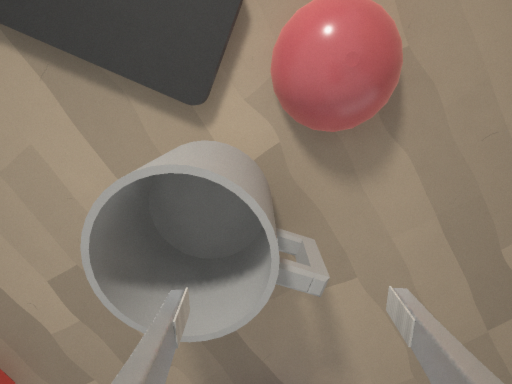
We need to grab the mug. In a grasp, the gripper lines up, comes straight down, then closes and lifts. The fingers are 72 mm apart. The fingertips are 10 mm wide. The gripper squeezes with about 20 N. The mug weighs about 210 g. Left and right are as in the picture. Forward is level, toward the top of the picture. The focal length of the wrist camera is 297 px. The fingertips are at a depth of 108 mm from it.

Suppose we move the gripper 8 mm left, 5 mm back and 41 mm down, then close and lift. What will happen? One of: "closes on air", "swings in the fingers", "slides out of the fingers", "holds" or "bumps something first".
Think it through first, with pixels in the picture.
Open fingertips: (193, 256) and (336, 255)
Their height above the table: 55 mm
Way in: clear.
The fingers overlap it by 21 mm from their tips.
Width at the pads: 5 mm
Once gripped, the pads press on it head-on.
Weight: about 210 g
Center of mass: (209, 224), 38 mm horizontally from the middle of where it's gripped
The pads can hold that.
Answer: holds

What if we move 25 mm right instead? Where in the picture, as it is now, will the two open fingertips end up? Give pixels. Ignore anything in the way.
(259, 299) and (457, 298)

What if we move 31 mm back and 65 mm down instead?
(216, 275) and (335, 274)

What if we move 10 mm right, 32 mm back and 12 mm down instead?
(223, 345) and (390, 344)
